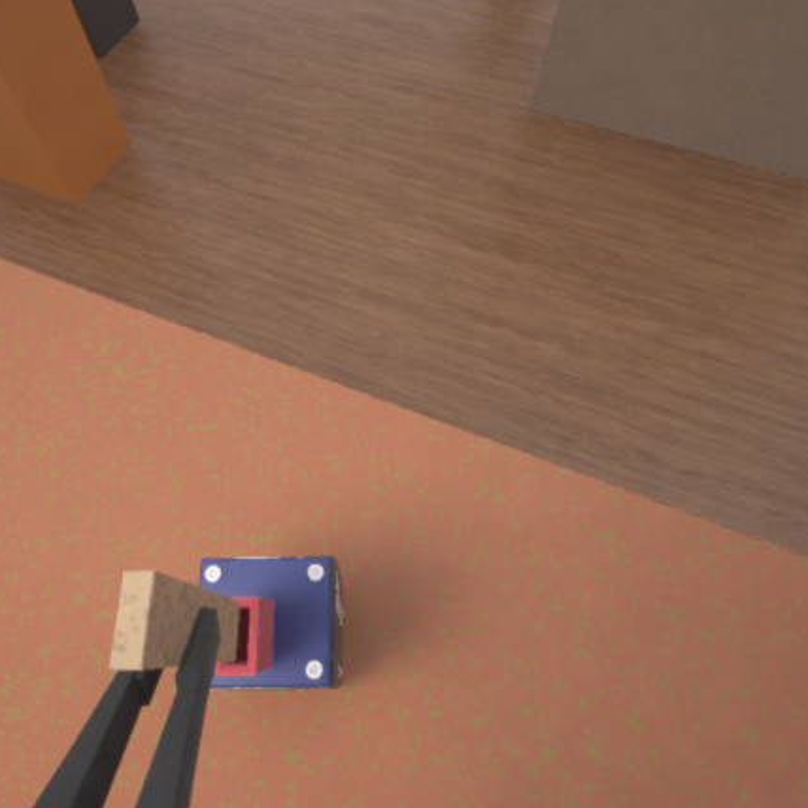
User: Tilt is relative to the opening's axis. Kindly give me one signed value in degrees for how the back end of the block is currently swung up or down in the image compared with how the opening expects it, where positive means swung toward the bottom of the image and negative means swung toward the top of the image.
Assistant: -2.2°
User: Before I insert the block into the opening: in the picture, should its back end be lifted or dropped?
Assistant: Dropped
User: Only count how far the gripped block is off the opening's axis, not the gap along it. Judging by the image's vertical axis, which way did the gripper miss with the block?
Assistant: Up
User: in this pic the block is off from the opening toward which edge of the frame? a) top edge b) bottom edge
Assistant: a
